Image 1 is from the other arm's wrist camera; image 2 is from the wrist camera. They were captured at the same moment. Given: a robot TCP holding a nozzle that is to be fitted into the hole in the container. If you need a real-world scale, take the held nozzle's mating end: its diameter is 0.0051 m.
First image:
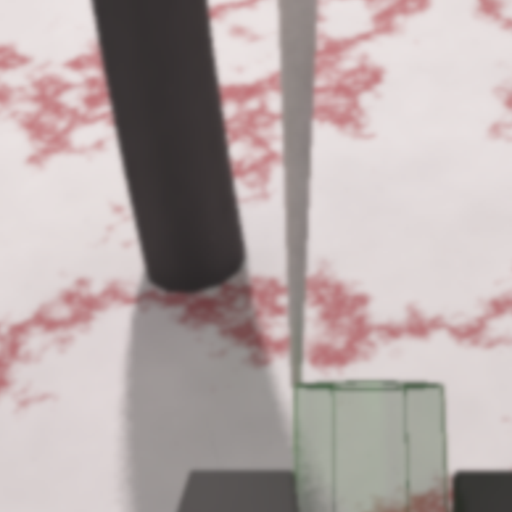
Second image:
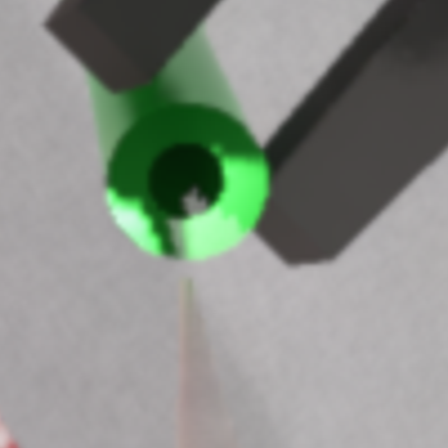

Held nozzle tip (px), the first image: (296, 387)
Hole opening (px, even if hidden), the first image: (368, 385)
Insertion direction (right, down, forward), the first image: [0.00, 0.96, -0.27]
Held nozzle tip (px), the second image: (186, 282)
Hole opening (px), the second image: (186, 181)
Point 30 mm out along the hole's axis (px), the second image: (220, 286)
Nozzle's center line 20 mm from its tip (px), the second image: (196, 364)
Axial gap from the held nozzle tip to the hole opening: 0 mm
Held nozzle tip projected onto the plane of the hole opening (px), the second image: (186, 282)
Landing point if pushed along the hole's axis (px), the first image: (296, 389)
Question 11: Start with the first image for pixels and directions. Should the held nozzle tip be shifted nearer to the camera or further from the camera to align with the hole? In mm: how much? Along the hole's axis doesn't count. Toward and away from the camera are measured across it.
5 mm nearer
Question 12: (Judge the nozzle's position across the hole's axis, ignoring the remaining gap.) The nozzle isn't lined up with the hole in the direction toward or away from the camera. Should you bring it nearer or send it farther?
Nearer
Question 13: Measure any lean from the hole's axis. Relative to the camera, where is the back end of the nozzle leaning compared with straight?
Away from the camera
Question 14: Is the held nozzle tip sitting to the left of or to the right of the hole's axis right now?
Left
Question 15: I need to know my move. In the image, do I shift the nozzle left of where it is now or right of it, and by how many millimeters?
Right of it, 6 mm
